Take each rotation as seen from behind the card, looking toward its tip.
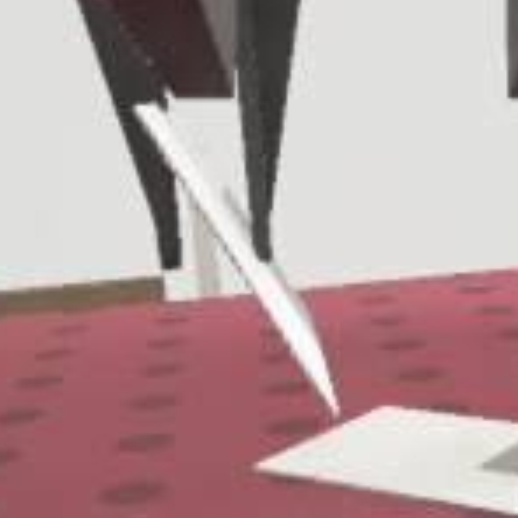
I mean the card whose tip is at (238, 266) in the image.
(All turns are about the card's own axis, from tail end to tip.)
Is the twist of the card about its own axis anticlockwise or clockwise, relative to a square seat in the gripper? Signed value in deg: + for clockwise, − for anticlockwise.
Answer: 27
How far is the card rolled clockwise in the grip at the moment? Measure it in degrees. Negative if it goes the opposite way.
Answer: 27
